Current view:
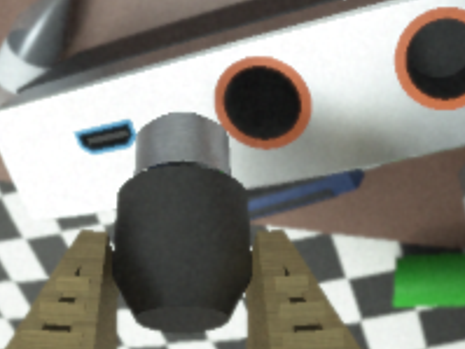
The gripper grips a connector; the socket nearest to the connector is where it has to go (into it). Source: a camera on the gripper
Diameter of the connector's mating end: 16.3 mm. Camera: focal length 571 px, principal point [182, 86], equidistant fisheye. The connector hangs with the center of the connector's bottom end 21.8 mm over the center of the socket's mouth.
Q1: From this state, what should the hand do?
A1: Tilt the connector's rear end 16° left and 29° up in the image, pivoting on its tip. Move the connector 10 mm right and 2 mm down in the image. Then slide it straight in.

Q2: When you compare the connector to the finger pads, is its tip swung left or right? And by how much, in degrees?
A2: 0°
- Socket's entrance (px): [261, 103]
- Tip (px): [182, 130]
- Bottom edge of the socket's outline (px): [259, 139]
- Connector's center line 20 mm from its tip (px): [182, 233]
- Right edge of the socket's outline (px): [301, 108]
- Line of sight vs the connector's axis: 54°
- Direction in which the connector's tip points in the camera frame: [0.00, -0.76, 0.65]
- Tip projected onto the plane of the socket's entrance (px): [214, 88]
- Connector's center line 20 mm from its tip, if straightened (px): [139, 185]
